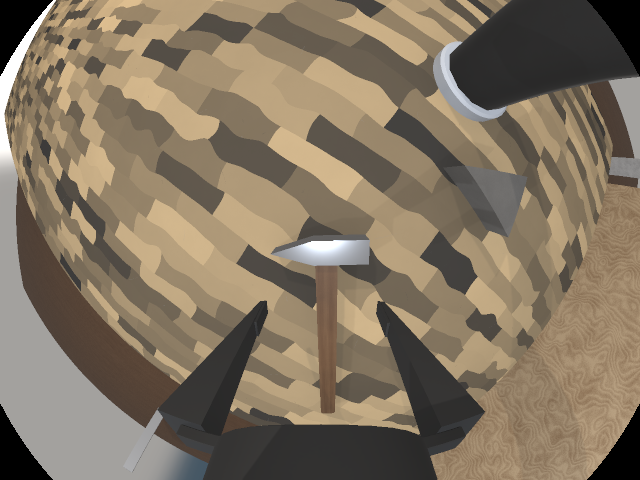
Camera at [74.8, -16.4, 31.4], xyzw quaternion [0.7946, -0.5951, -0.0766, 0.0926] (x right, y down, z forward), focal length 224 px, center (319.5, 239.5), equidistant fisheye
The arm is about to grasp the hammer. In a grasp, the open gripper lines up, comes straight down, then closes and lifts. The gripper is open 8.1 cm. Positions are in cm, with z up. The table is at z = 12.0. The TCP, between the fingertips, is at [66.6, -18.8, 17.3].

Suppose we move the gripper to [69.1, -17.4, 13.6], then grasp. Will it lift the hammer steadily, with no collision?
No.

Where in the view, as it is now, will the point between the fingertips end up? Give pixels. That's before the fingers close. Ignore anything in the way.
[314, 255]

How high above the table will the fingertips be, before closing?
1.6 cm

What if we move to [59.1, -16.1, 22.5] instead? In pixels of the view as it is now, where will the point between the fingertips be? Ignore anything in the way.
[256, 412]
